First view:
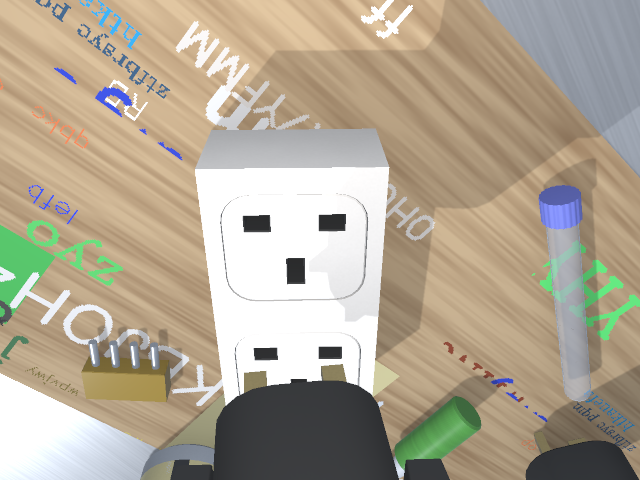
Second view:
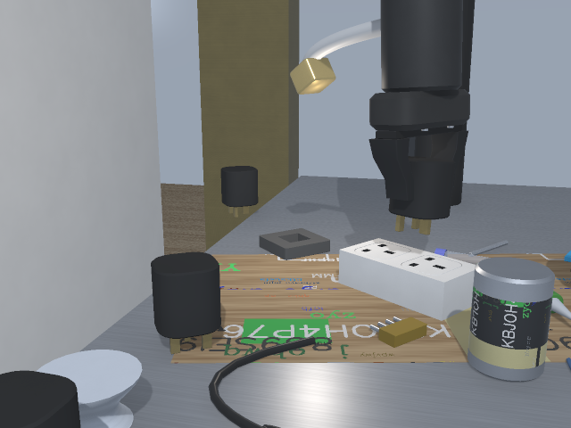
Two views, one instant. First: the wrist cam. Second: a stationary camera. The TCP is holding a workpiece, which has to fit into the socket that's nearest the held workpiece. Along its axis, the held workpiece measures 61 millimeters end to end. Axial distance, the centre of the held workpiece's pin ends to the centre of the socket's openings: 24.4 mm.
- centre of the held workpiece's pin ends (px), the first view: [294, 395]
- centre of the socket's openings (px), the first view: [298, 373]
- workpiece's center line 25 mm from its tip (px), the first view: [302, 469]
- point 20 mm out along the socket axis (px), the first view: [298, 419]
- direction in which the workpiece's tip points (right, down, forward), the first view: [-0.12, -0.51, 0.85]
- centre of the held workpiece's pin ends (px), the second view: [416, 232]
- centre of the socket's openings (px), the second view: [431, 264]
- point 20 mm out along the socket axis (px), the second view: [432, 241]
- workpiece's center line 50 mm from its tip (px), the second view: [423, 172]
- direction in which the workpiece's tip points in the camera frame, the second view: [-0.06, 0.98, 0.18]
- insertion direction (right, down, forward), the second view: [0.00, 0.97, 0.25]
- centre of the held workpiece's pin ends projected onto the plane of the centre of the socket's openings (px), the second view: [415, 260]
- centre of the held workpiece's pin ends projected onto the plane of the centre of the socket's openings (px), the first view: [295, 339]

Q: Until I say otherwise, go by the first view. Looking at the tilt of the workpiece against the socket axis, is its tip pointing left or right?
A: left

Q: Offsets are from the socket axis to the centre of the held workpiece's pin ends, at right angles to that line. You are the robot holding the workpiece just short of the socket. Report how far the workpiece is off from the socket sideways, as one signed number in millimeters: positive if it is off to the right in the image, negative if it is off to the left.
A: -1 mm

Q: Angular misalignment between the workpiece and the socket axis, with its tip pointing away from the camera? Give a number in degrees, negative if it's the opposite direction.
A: 1

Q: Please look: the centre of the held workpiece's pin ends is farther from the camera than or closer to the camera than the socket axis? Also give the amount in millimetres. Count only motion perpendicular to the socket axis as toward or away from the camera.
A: closer, 16 mm

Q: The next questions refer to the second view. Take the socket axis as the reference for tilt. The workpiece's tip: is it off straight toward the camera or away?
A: Toward, by 5°.

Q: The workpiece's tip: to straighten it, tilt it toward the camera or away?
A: Away, by 5°.
